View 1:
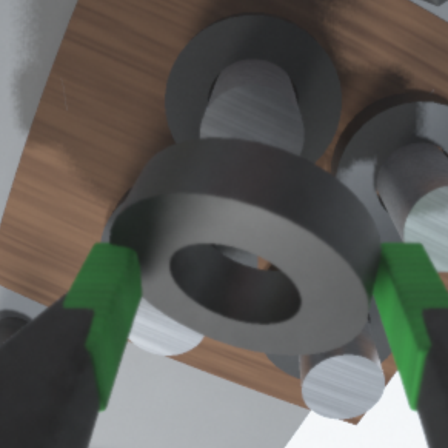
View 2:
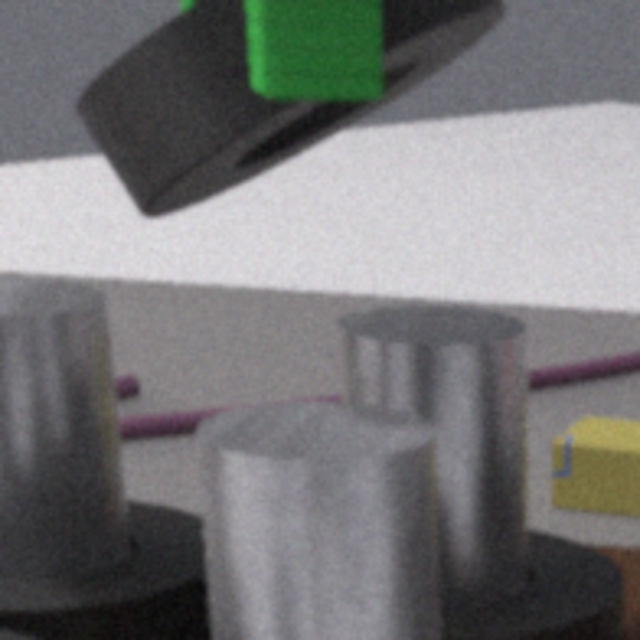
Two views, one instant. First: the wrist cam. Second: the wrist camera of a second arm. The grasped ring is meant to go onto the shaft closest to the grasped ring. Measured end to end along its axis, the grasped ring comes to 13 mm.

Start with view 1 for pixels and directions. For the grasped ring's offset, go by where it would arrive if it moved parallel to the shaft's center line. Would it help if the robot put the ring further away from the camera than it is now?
No

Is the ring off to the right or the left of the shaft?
It's off to the right.

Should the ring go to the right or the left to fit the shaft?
It should go to the left.

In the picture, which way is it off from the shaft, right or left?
right

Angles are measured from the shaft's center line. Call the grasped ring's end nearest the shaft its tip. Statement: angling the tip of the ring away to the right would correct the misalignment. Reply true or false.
false

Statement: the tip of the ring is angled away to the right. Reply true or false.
true

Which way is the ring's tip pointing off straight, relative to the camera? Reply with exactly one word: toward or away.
toward

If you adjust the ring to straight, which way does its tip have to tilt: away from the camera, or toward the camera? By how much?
Away from the camera, 29 degrees
